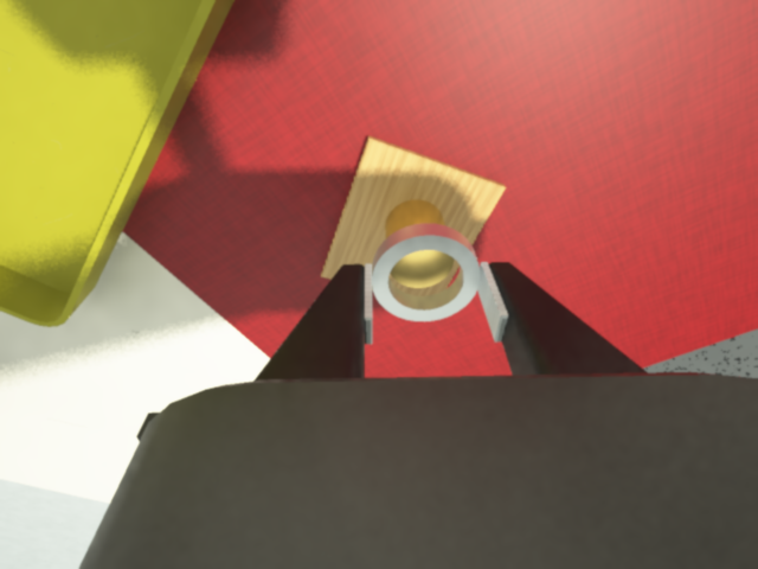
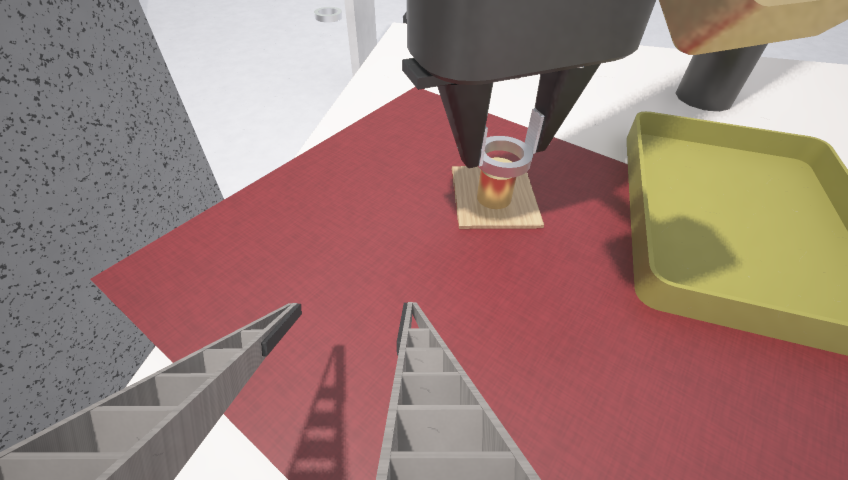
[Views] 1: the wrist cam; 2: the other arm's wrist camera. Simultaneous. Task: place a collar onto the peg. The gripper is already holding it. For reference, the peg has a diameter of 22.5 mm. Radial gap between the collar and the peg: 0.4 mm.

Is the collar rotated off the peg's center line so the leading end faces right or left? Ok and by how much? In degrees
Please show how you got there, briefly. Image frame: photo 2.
Leading end at (502, 161)
10 mm back along its center line: (505, 146)
If it were straight, that would be at (504, 147)
The difference has a component of 0.3 px right
At about 1.74 px/mm, that's 0.3 / 1.74 = 0.2 mm
Its rear end leans asin(0.2 / 10) = 1° that way, so its leading end points left
Answer: left, 1°
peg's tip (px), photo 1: (420, 261)
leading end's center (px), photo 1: (423, 268)
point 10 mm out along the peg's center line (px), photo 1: (423, 279)
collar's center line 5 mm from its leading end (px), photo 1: (425, 277)
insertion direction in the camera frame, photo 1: [-0.02, -0.61, 0.79]
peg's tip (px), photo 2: (499, 168)
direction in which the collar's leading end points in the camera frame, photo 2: [-0.04, 0.70, 0.71]
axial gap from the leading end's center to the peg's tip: 6.6 mm
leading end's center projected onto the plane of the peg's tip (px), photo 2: (500, 170)
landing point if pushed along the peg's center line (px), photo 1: (421, 256)
